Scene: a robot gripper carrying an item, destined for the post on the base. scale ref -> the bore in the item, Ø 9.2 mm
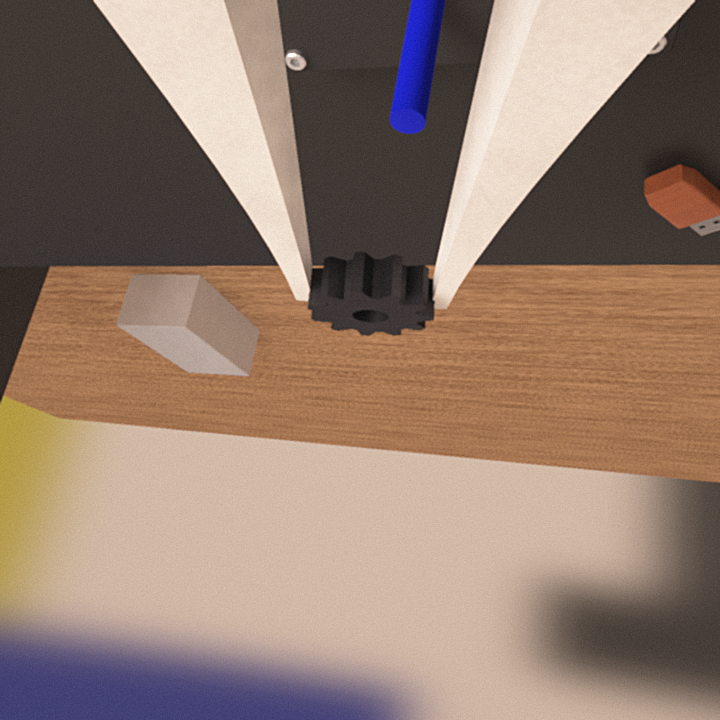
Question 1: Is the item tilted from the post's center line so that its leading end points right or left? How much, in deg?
6° left
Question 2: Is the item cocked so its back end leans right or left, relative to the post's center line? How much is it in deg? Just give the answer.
6° right
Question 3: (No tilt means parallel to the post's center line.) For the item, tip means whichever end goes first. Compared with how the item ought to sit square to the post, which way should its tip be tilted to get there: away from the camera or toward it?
Away from the camera
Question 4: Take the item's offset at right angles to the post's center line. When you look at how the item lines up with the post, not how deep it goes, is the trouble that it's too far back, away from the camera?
Yes
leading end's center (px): (372, 278)
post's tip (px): (407, 121)
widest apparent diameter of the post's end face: 36 px
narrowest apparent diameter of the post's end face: 24 px
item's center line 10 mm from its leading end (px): (370, 316)
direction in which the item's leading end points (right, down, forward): [0.07, -0.96, 0.27]
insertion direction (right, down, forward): [0.16, -0.93, 0.33]
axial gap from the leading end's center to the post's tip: 0.0297 m
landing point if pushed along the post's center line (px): (390, 179)
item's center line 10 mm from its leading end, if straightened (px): (366, 314)
